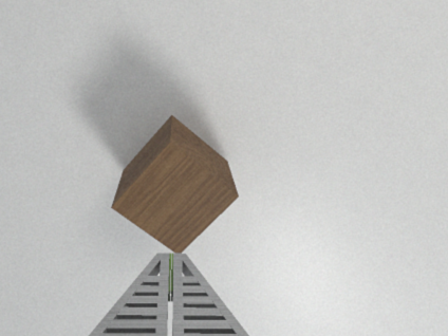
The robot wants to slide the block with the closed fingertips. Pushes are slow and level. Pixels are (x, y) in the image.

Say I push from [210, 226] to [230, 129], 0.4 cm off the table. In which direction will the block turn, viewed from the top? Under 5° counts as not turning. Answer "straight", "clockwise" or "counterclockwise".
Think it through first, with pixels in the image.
In the image, it goes mostly up.
The center of mass is at [175, 182]. Projected to the push's height, it's at [175, 167].
The push's line passes right of the center of mass.
Pushing up, right of the center of mass, turns it counterclockwise.
Answer: counterclockwise
